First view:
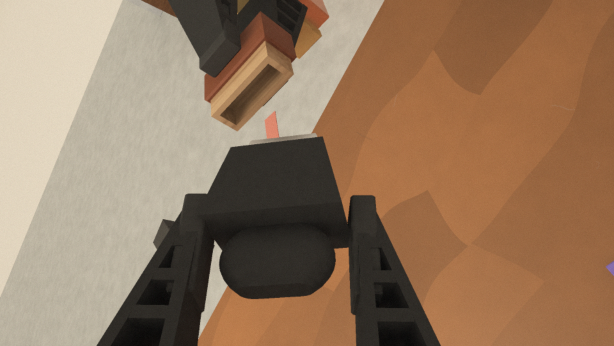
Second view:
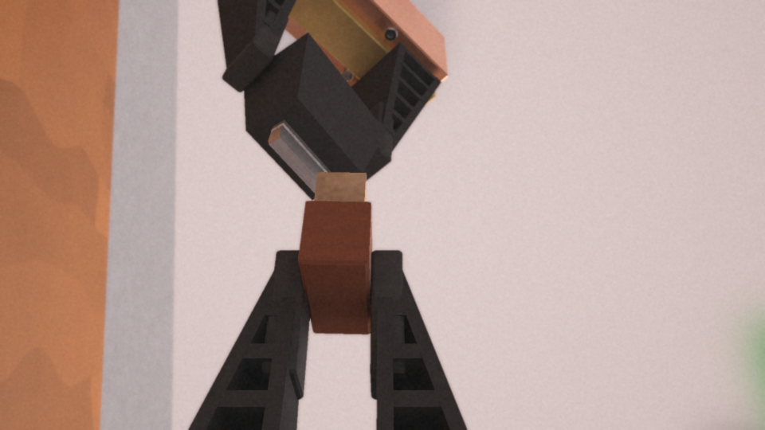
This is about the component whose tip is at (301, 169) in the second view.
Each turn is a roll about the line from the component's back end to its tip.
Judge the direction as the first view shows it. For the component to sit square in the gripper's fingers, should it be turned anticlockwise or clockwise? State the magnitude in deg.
11° clockwise
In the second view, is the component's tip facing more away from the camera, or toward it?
Toward
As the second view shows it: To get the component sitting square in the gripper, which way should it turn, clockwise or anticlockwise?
Anticlockwise
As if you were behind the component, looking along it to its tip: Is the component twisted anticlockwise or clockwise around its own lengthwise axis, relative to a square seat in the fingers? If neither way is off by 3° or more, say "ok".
Anticlockwise
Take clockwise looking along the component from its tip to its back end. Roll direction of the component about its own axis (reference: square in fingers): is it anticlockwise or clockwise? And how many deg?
11° clockwise
